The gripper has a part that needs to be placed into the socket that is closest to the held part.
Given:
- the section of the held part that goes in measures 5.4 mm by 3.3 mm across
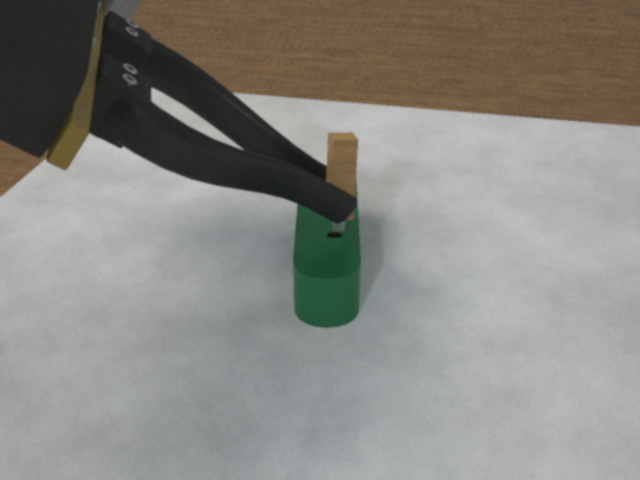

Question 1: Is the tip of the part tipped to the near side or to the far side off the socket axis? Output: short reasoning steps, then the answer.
If it were straight, the part would be seen about 58° from end-on
It's seen about 66° from end-on
Its top leans 66 - 58 = 8° to the far side, so its tip points to the near side
So: Near side

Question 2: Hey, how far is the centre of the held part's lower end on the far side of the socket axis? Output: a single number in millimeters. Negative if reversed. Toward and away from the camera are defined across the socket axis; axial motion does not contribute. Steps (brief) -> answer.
Tip at (338, 230), socket at (334, 235)
Gap along the axis ≈ 1.2 mm
Pushed straight in, it lands at (338, 232)
Its miss has a component of 2.3 px to the far side
Scale that way ≈ 1.31 px/mm
Offset = 2.3 / 1.31 = 1.8 mm
So: 1.8

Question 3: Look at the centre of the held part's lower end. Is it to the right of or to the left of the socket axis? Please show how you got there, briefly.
Tip at (338, 230), socket at (334, 235)
Gap along the axis ≈ 1.2 mm
Pushed straight in, it lands at (338, 232)
Its miss has a component of 4.1 px right
Scale that way ≈ 2.47 px/mm
Offset = 4.1 / 2.47 = 1.7 mm
So: Right

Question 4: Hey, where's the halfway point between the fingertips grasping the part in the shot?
(346, 202)

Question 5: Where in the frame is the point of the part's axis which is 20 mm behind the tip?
(340, 183)

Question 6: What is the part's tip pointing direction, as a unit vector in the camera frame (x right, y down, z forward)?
[-0.03, 0.91, 0.42]

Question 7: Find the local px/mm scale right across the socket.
2.5

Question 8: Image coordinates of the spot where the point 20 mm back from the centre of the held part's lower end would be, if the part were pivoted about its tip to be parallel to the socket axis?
(339, 186)
